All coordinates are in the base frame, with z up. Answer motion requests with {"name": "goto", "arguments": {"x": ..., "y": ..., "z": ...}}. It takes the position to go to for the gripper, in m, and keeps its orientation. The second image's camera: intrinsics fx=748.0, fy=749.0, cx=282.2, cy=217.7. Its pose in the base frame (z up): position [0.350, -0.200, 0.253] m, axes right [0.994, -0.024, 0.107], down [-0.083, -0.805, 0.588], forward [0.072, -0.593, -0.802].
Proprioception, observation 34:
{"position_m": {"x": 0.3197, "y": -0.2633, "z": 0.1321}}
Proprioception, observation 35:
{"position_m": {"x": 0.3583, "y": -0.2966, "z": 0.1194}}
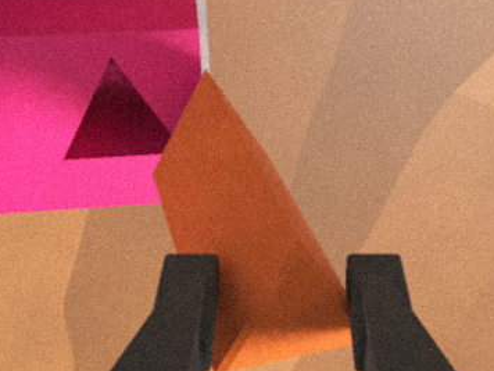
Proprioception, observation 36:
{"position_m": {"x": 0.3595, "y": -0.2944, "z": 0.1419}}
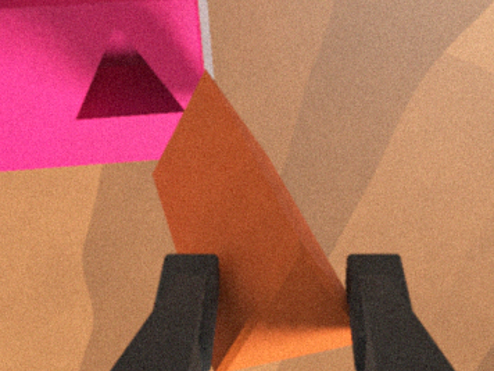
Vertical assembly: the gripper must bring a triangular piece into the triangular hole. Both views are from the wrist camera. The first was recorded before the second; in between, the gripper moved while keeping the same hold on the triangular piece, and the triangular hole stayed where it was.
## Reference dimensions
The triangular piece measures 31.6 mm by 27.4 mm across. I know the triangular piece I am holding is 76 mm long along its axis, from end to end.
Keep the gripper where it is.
{"name": "goto", "arguments": {"x": 0.3595, "y": -0.2944, "z": 0.1419}}

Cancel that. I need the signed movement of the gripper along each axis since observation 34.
{"x": 0.0398, "y": -0.0311, "z": 0.0098}
